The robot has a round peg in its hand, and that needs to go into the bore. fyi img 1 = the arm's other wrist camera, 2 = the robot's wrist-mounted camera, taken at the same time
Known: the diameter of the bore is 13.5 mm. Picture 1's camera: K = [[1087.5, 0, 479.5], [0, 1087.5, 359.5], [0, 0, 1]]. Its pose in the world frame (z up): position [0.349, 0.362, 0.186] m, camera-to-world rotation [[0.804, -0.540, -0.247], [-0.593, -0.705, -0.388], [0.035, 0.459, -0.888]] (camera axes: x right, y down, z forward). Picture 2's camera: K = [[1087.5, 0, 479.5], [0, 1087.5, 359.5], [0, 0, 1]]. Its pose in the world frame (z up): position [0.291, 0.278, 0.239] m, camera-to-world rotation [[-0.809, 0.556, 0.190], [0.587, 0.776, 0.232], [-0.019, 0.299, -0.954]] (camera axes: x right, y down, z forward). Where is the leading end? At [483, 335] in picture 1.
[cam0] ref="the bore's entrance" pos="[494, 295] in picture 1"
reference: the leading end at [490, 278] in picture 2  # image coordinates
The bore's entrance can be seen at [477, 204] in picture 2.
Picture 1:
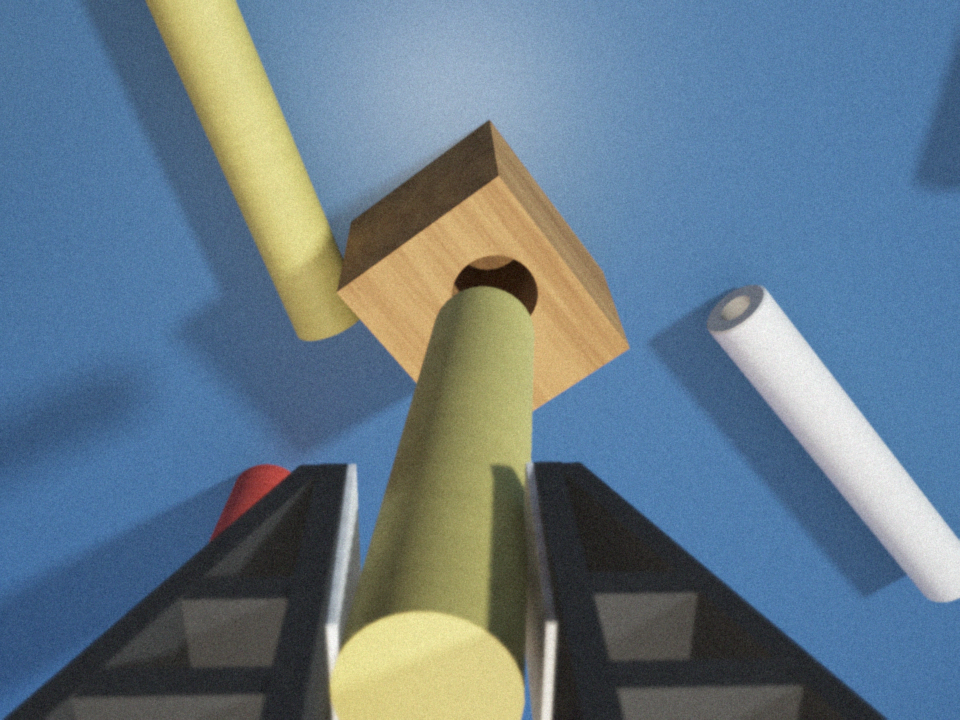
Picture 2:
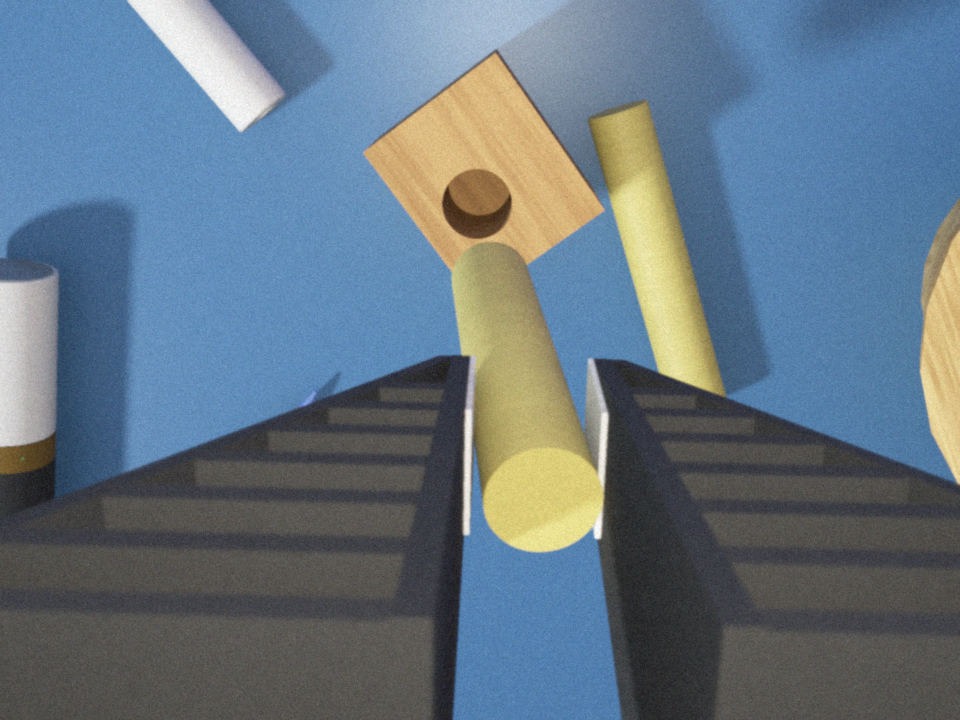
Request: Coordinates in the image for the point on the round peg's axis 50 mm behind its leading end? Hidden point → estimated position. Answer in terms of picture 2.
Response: [522, 411]

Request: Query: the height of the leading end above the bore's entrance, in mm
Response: 29.6 mm

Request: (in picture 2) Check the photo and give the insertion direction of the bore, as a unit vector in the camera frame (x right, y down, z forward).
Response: [0.02, -0.30, 0.95]

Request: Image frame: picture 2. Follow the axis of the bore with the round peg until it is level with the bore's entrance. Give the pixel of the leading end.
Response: [491, 243]

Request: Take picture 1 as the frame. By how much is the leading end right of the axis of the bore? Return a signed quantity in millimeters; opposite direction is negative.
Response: -2.1

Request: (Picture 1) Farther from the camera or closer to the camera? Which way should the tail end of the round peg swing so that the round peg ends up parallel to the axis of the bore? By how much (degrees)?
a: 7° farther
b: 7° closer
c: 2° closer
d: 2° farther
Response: a

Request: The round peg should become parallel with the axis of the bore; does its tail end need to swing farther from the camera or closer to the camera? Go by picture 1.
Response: farther

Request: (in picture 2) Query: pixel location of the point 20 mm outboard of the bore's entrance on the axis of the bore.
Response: [474, 222]

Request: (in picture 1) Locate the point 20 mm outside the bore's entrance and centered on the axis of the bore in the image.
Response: [501, 353]

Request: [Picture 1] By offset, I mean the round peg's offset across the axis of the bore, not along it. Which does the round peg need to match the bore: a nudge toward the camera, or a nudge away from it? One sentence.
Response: It needs a nudge away from the camera.

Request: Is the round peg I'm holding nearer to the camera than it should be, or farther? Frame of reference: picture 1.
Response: It's nearer than it should be.

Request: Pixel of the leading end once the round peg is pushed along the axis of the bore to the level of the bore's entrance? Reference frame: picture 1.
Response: [476, 249]

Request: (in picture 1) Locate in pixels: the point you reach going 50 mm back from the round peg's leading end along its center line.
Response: [452, 532]

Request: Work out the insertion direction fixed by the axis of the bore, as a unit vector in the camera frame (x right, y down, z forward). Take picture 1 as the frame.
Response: [-0.04, -0.46, 0.89]
